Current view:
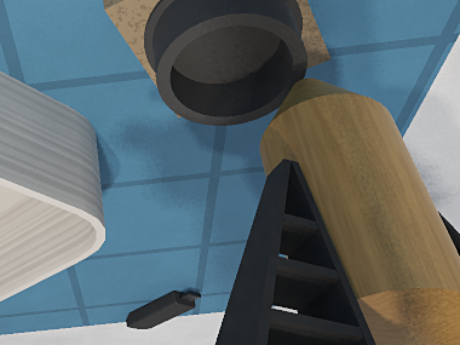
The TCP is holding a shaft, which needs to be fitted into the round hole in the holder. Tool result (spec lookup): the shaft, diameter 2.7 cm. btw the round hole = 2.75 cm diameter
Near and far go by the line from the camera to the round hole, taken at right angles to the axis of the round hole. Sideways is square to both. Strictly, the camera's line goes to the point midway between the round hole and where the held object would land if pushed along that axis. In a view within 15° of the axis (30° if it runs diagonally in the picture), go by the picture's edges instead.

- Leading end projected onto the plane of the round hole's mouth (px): (304, 83)
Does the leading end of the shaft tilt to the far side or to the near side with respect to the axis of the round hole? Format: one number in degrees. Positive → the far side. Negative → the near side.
0
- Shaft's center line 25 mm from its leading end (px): (337, 173)
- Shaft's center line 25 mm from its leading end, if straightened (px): (337, 173)
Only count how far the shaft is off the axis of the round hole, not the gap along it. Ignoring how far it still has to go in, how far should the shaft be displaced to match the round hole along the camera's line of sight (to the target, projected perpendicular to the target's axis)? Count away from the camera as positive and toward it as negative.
-9.3 mm
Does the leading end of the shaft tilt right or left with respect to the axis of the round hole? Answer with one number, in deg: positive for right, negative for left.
0
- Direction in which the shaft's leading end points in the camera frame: [0.01, -0.70, 0.71]
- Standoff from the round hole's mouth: 1.7 mm
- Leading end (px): (306, 88)
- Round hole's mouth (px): (230, 74)
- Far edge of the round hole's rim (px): (244, 113)
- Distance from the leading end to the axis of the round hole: 17.6 mm
